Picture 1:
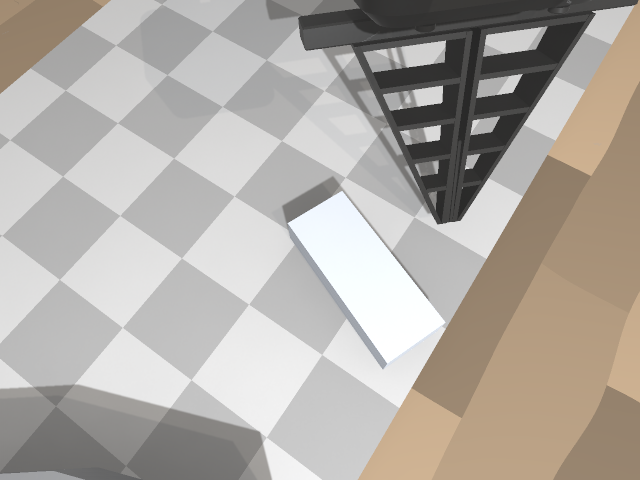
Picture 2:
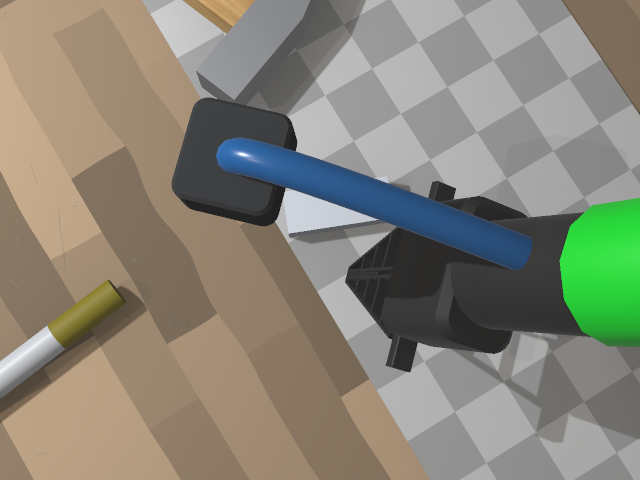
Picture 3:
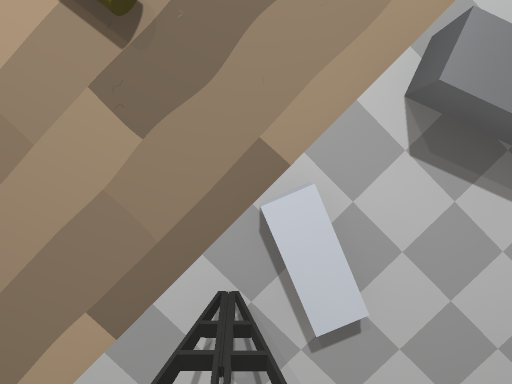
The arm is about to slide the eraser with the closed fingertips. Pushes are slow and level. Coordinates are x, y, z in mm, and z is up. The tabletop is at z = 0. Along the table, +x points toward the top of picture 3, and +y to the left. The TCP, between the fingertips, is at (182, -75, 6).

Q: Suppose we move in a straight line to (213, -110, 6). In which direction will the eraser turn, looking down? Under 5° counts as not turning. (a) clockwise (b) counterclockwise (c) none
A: a
